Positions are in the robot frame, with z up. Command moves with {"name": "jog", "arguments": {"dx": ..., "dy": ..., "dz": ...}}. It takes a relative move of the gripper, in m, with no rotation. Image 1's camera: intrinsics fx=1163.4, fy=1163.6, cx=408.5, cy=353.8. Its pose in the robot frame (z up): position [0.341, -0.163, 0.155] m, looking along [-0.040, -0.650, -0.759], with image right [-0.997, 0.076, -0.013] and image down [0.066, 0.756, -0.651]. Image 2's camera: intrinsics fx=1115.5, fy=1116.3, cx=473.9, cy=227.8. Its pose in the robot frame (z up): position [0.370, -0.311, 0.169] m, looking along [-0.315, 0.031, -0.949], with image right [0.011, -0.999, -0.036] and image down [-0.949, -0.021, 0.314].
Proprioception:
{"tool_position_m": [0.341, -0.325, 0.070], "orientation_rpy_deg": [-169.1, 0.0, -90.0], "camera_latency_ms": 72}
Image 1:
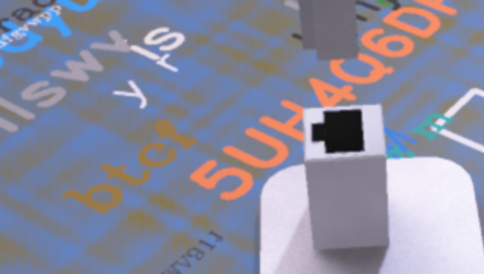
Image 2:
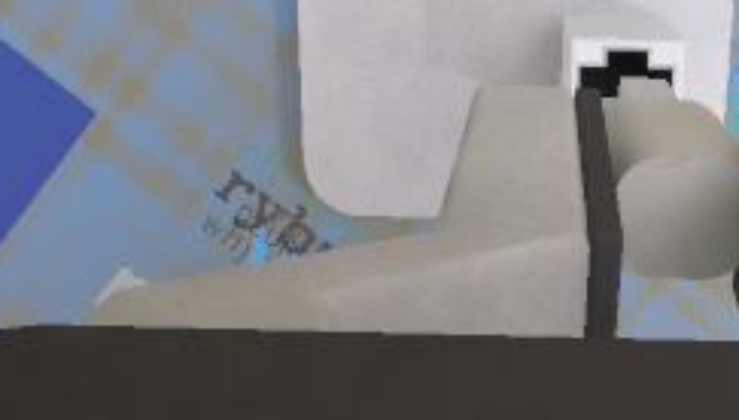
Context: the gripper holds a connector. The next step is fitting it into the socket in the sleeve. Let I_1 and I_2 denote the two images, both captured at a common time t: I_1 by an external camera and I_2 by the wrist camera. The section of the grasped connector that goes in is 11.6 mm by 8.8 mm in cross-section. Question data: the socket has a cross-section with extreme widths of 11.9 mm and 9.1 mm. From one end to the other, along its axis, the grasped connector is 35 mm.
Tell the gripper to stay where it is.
{"name": "jog", "arguments": {"dx": 0.000, "dy": 0.000, "dz": 0.000}}

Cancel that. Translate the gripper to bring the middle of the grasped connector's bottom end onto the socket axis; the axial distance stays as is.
{"name": "jog", "arguments": {"dx": 0.000, "dy": 0.000, "dz": 0.000}}
